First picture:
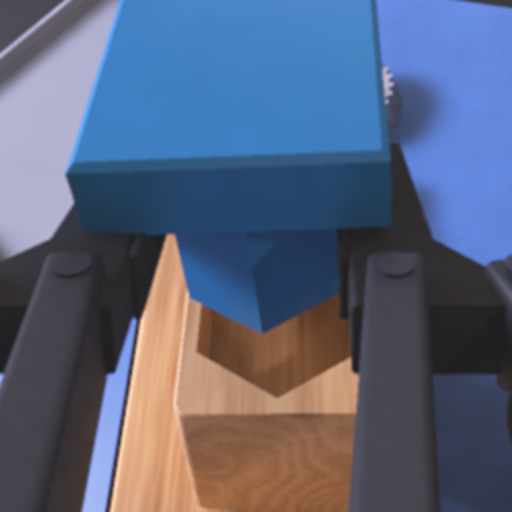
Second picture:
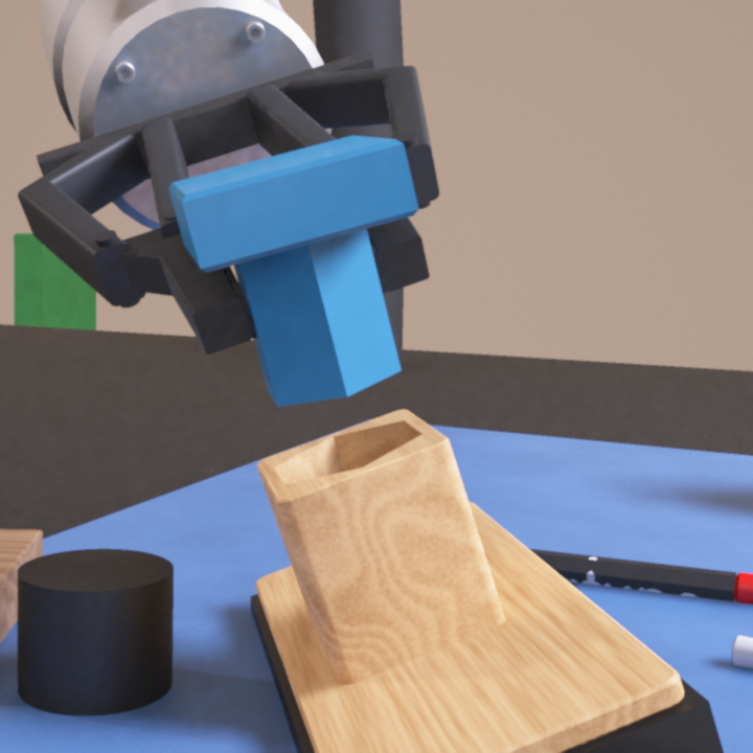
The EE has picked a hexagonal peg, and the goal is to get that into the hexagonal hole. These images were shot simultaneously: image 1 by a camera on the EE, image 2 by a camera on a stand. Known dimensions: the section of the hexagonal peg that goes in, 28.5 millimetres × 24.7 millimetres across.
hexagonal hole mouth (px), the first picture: [280, 308]
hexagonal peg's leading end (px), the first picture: [266, 259]
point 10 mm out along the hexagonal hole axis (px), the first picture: [278, 276]
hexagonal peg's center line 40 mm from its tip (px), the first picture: [241, 78]
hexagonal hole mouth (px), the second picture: [346, 451]
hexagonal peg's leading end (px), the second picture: [333, 381]
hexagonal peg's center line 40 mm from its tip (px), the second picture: [281, 181]
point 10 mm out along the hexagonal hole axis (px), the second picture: [330, 404]
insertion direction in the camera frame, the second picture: [0.30, 0.93, 0.19]
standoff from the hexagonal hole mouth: 14 mm
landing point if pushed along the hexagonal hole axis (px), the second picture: [355, 448]
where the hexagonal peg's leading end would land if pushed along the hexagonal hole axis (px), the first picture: [269, 305]
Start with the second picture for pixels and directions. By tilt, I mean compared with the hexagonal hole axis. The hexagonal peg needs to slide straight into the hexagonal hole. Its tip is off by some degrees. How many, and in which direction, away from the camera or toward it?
4 degrees, away from the camera.
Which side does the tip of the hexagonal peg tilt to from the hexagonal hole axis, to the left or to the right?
left
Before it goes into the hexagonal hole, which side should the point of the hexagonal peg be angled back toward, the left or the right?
It should be angled back toward the right.
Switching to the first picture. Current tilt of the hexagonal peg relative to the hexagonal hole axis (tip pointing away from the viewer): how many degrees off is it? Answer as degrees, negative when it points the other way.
-5
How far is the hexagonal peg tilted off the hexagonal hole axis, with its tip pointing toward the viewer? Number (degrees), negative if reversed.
5
